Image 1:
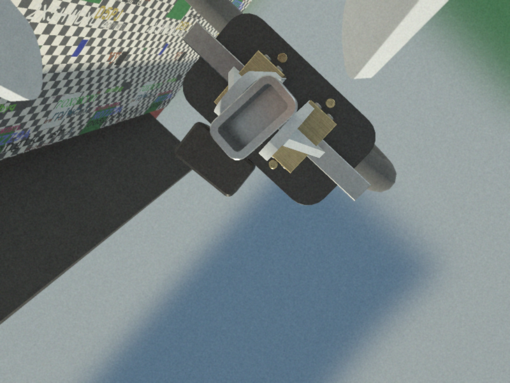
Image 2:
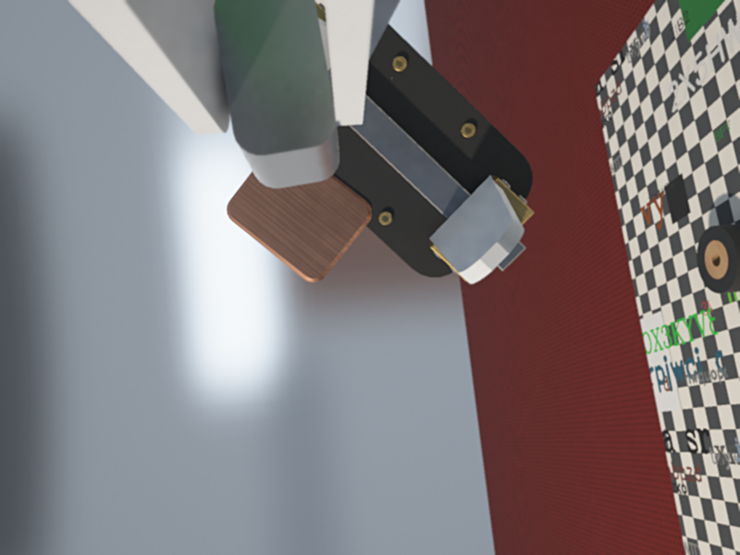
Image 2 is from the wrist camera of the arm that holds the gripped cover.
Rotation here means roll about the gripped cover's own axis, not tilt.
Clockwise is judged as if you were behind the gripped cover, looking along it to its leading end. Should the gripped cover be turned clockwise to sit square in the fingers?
yes
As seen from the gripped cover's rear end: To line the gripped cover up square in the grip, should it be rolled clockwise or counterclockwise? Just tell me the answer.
clockwise
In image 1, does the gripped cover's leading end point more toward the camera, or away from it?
toward
